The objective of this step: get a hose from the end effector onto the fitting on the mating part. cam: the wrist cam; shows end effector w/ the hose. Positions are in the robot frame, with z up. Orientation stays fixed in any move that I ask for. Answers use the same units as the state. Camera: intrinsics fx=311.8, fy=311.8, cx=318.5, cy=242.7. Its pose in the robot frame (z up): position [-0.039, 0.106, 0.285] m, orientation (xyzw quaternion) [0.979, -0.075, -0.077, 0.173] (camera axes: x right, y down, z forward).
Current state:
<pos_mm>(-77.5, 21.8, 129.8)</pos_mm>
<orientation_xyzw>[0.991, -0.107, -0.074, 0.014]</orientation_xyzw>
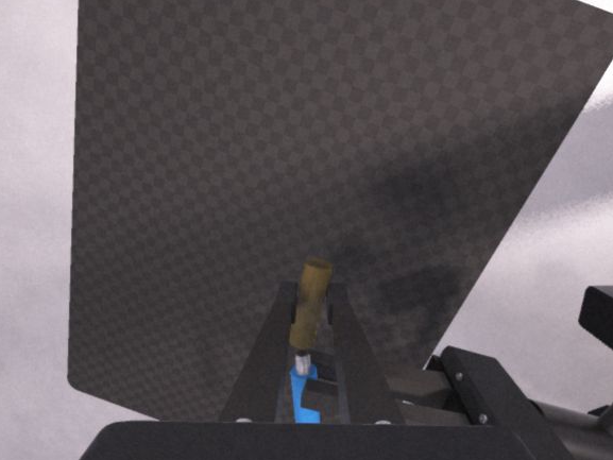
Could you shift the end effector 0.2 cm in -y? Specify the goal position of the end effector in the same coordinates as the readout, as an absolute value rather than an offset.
(-77.5, 19.8, 129.8)
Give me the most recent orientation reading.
[0.991, -0.107, -0.074, 0.014]
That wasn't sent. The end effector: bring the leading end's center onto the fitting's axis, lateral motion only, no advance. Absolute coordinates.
(-77.0, 21.8, 131.4)
